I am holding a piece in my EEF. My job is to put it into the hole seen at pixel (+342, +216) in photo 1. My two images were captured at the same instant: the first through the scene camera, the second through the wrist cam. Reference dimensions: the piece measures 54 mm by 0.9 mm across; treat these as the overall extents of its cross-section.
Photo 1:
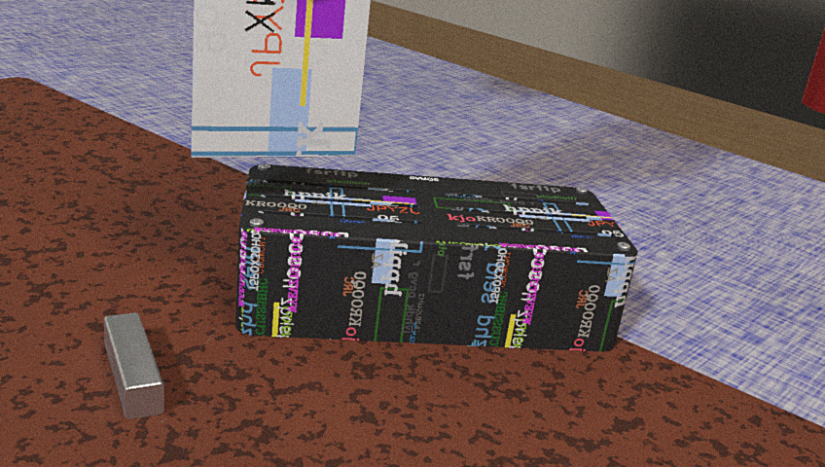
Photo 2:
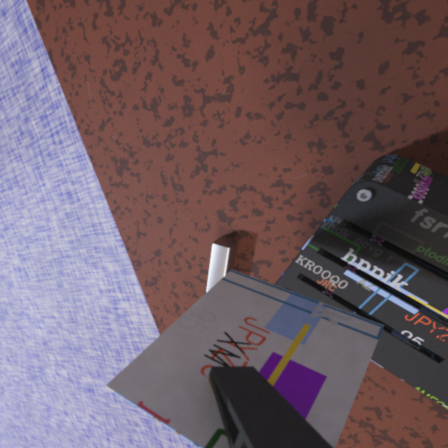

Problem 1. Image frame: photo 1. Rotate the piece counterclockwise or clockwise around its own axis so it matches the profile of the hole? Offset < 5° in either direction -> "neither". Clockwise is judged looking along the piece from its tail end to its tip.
Clockwise
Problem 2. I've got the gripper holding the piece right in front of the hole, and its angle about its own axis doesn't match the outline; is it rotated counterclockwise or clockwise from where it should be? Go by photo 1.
It's rotated 15° counterclockwise from where it should be.
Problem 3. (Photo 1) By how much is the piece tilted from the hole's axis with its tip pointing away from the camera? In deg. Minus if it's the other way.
-1
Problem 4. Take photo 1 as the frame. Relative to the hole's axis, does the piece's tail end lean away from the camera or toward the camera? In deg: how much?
Away, 1°
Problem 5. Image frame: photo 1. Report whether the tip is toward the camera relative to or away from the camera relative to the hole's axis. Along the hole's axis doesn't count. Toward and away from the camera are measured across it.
Away
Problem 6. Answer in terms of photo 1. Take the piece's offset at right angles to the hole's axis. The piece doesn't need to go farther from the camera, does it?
No, it doesn't.
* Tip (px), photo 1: x=275, y=156
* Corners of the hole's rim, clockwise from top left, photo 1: x=258, y=209, x=423, y=220, x=424, y=223, x=257, y=212
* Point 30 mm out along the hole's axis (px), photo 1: x=350, y=131
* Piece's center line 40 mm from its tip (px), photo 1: x=283, y=33
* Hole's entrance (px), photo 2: x=365, y=315
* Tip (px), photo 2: x=300, y=295
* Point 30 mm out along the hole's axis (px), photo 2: x=345, y=356
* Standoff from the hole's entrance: 1.8 cm
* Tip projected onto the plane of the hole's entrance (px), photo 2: x=314, y=275
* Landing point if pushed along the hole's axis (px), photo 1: x=272, y=207
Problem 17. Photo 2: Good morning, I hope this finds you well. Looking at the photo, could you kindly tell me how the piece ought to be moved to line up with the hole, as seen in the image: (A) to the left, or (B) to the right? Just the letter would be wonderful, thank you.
B
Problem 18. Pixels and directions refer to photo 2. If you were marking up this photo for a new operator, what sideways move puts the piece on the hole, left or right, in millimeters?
Right, 22 mm
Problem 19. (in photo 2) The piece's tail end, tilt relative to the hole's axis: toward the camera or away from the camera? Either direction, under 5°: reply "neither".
neither
